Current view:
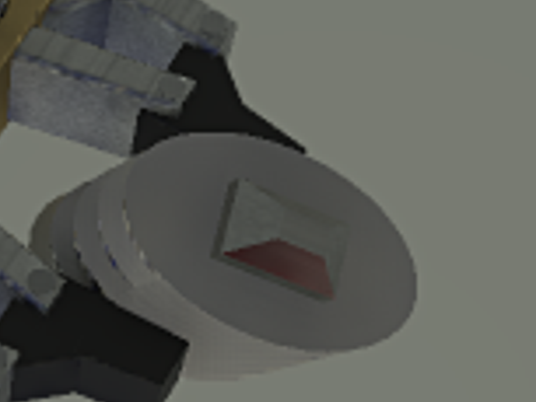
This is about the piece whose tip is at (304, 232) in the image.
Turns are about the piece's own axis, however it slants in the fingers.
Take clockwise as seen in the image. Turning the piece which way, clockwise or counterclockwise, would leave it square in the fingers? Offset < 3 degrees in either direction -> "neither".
clockwise

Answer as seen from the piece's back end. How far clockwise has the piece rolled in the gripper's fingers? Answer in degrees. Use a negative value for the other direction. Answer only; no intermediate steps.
19
